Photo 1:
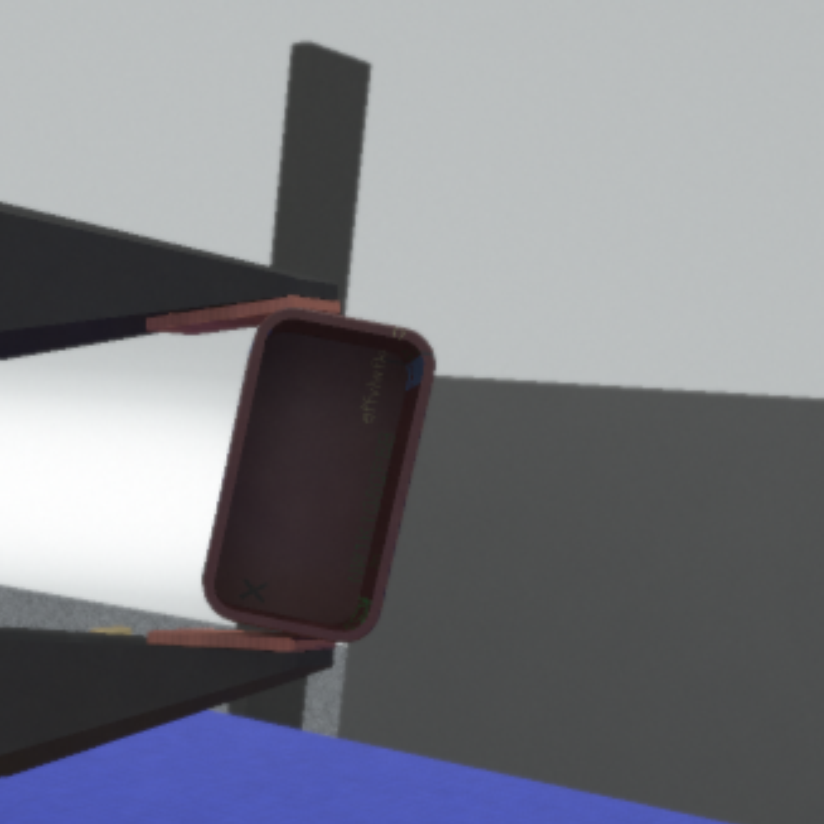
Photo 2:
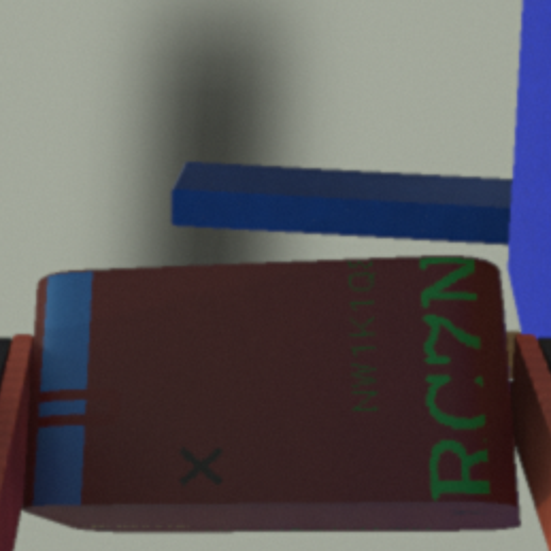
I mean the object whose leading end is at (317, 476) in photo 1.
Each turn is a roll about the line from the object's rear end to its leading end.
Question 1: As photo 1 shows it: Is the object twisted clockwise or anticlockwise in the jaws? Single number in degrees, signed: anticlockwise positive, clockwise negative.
-12
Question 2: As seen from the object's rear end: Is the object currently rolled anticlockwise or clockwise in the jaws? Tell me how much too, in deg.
Anticlockwise, 12°
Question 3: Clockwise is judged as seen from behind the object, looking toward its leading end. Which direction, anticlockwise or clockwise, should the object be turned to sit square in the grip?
Clockwise
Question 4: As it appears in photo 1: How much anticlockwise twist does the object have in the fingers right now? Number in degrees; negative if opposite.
-12
